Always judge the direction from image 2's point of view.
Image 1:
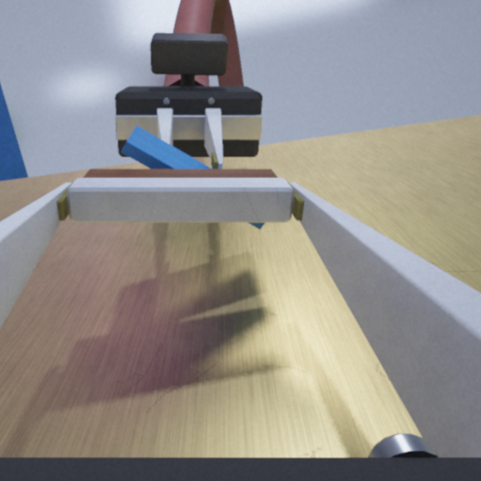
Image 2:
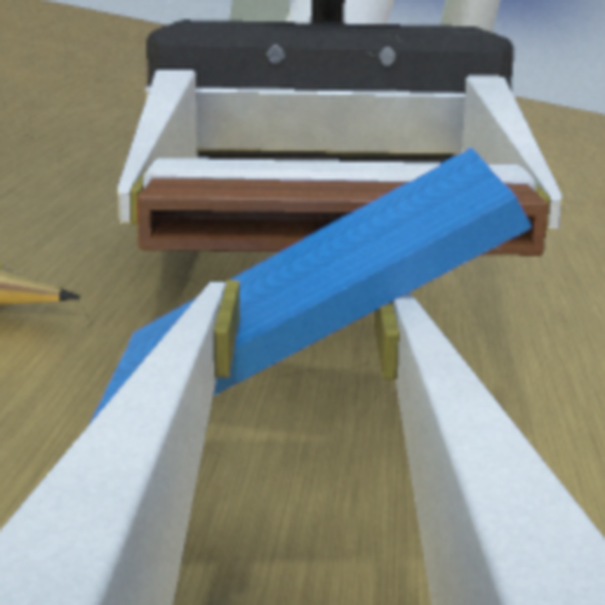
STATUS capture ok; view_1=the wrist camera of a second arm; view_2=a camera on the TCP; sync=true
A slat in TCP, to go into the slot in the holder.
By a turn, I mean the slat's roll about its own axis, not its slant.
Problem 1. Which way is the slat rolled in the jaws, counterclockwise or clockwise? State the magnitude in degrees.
Counterclockwise, 31°

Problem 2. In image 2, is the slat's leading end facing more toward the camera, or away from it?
Away

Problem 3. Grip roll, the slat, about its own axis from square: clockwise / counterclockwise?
Counterclockwise
